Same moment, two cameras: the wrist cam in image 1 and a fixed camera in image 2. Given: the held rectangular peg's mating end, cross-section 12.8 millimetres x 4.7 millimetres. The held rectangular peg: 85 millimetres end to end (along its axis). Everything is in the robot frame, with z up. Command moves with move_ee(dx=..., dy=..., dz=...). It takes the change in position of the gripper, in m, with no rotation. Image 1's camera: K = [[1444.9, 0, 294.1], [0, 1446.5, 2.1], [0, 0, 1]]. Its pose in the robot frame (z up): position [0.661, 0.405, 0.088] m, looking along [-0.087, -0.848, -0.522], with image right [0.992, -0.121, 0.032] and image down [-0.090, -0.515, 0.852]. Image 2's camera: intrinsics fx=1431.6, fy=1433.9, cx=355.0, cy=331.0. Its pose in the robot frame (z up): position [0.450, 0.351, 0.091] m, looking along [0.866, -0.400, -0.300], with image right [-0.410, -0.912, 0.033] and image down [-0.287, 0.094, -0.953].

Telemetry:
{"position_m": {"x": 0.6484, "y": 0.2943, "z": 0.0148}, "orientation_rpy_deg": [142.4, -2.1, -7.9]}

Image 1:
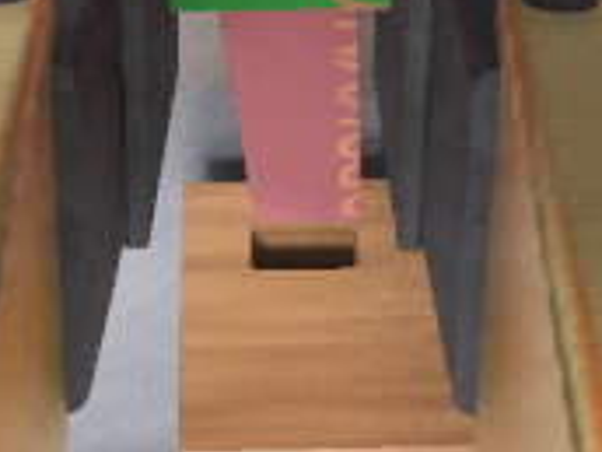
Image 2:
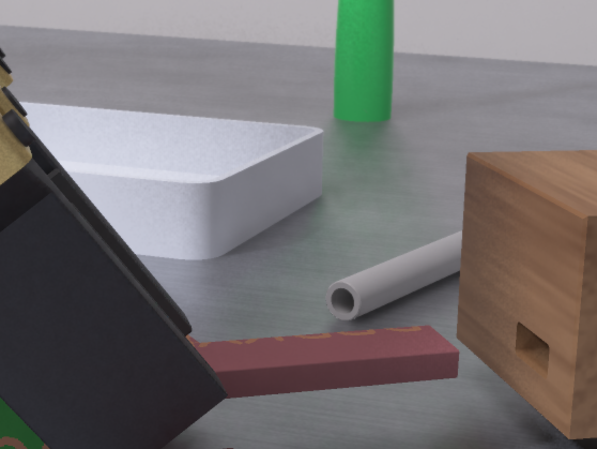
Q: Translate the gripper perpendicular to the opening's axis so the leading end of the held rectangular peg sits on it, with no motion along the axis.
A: move_ee(dx=0.0000, dy=0.0000, dz=-0.0007)
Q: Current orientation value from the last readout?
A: [142.4, -2.1, -7.9]
